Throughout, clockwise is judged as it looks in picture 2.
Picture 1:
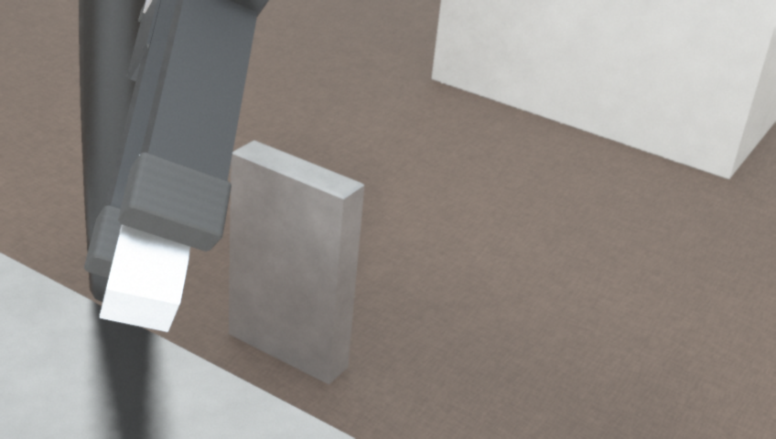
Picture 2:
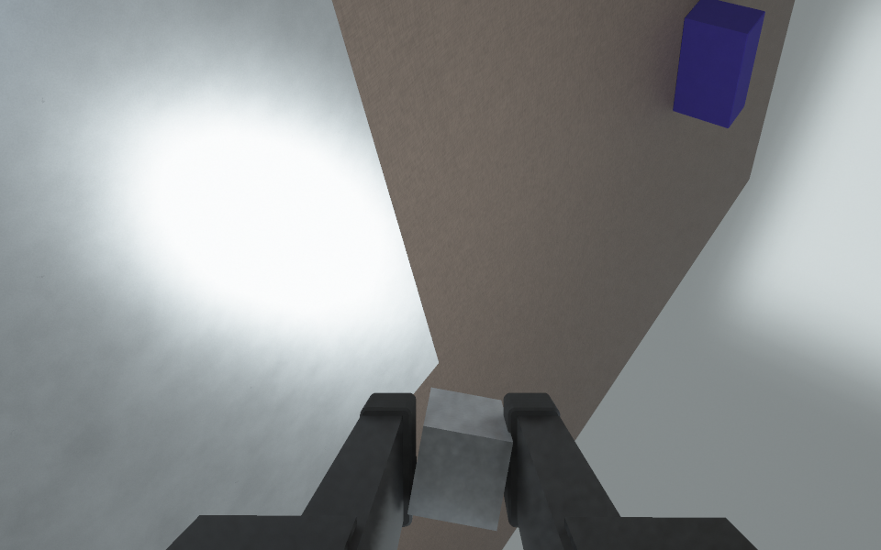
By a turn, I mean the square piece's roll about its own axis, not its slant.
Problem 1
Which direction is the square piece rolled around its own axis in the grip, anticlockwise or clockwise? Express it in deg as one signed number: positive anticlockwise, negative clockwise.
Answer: -10
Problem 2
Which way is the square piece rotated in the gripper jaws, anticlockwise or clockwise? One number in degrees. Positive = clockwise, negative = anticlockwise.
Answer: 10
